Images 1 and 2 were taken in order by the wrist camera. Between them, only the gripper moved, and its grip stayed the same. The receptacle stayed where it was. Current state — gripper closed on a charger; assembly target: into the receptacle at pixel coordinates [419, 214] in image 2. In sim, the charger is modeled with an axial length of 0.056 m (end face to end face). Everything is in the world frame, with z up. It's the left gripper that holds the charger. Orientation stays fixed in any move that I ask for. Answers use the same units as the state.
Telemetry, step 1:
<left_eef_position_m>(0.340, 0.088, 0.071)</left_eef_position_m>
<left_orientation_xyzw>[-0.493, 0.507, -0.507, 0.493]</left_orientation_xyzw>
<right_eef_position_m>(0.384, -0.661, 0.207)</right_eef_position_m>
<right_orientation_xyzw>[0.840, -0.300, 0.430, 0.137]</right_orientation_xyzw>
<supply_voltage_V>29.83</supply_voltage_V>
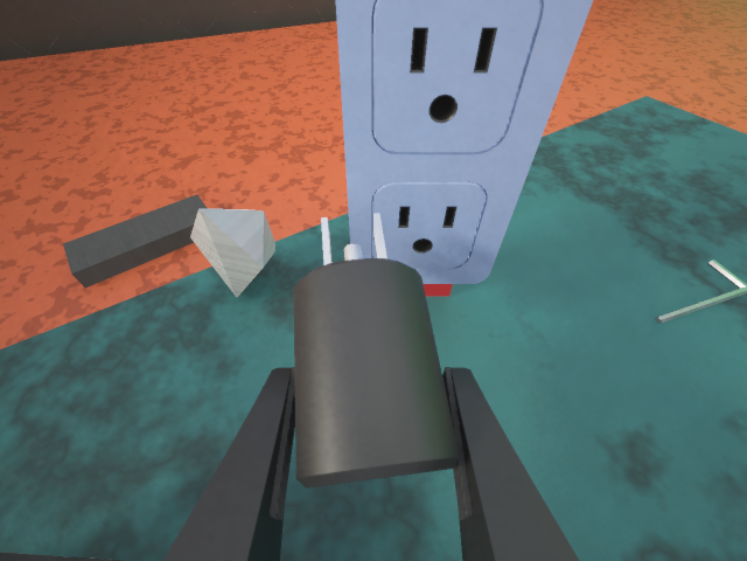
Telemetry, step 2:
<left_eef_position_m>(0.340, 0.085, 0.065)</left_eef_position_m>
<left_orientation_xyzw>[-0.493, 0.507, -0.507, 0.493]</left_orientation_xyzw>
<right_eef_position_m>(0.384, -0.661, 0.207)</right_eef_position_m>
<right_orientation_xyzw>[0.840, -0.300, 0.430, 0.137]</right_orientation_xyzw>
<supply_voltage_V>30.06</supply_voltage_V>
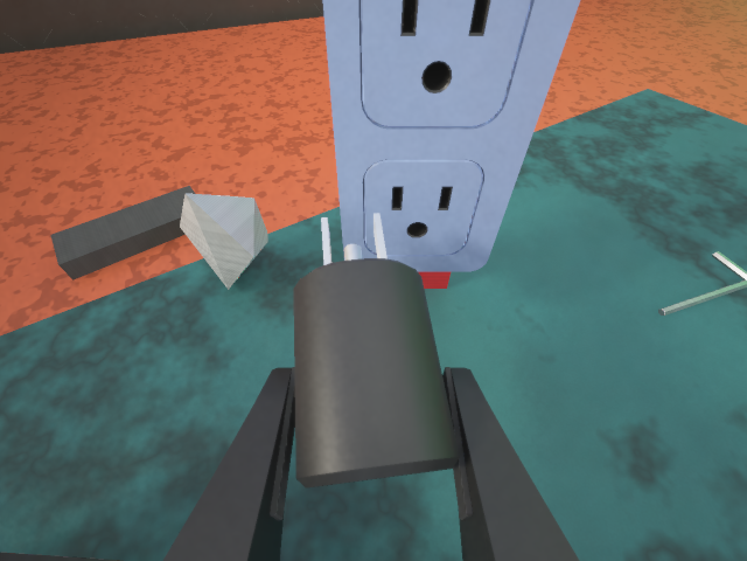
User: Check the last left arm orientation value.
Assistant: [-0.493, 0.507, -0.507, 0.493]
